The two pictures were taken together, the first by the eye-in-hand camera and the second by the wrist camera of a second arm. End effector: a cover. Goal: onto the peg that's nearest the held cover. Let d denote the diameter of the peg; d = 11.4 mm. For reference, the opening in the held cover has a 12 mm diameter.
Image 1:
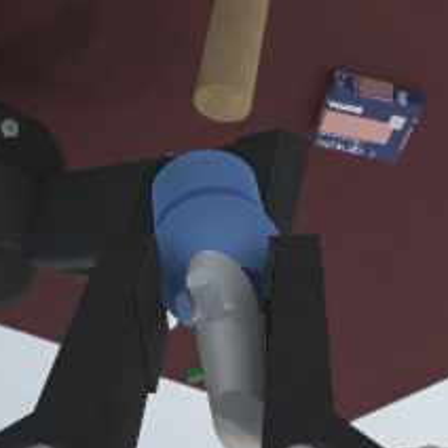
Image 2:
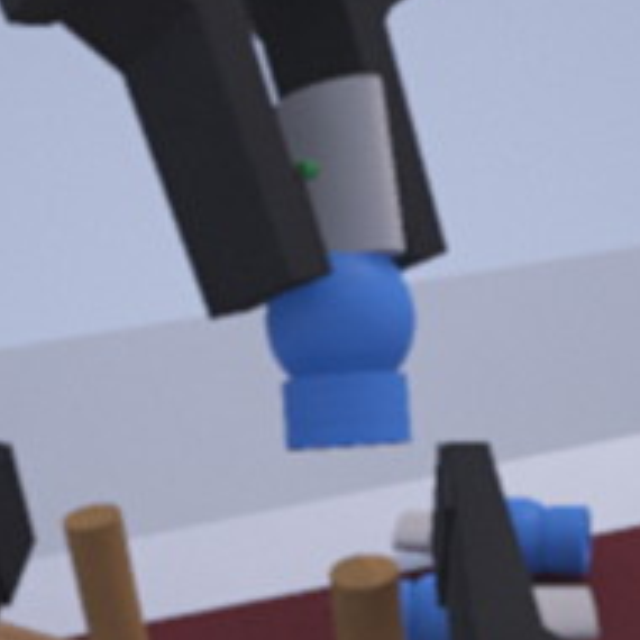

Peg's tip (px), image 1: (222, 103)
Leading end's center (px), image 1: (204, 190)
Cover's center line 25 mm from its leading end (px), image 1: (221, 285)
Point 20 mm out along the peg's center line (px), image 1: (206, 184)
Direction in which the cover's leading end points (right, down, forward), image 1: [-0.21, -0.67, 0.72]
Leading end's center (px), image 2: (349, 447)
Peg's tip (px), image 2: (363, 570)
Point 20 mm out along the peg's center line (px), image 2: (351, 456)
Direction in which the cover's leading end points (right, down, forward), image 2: [0.07, 1.00, -0.01]
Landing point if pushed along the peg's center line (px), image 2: (362, 570)
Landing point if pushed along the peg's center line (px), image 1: (221, 103)

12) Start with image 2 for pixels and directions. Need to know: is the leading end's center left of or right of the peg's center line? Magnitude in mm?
0.2 mm left

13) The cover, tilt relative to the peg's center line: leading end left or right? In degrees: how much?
2° left

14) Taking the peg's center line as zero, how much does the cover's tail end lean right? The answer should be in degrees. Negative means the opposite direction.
2

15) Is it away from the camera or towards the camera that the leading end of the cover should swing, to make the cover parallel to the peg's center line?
Away

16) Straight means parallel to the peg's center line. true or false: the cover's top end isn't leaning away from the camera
false
